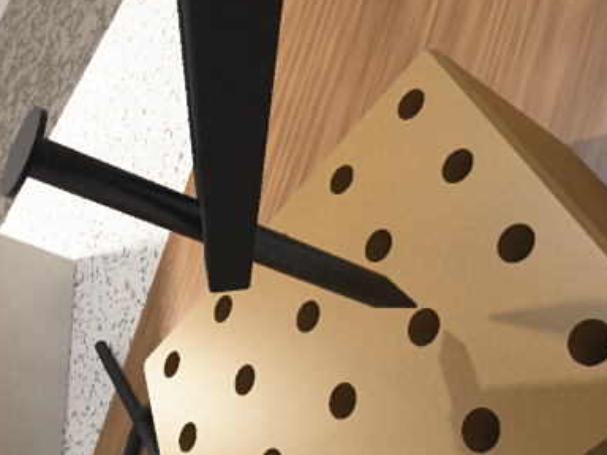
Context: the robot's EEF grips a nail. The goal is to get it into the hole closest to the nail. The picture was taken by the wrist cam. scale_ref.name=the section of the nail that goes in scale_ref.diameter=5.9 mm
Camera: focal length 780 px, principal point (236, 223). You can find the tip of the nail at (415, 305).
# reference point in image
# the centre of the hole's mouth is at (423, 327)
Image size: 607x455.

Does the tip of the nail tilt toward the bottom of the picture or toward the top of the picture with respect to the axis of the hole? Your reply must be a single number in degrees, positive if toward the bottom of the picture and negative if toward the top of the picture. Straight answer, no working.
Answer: -2
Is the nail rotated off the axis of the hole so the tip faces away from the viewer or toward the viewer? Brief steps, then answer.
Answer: If it were straight, the nail would be seen about 43° from end-on
It's seen about 49° from end-on
Its rear end leans 49 - 43 = 6° away from the viewer, so its tip points toward the viewer
So: Toward
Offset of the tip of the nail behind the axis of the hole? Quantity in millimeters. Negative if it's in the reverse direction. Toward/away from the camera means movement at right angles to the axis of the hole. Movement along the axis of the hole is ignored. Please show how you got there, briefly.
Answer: Tip at (415, 305), hole at (423, 327)
Gap along the axis ≈ 6.3 mm
Pushed straight in, it lands at (438, 316)
Its miss has a component of 9.0 px toward the viewer
Scale that way ≈ 4.27 px/mm
Offset = 9.0 / 4.27 = 2.1 mm
So: -2.1
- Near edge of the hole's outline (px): (437, 333)
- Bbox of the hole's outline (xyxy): [407, 307, 439, 346]
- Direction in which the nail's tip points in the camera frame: [0.83, 0.33, 0.46]
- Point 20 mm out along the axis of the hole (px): (348, 294)
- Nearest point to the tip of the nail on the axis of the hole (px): (400, 317)
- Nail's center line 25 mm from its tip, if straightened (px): (314, 260)
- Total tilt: 6 deg
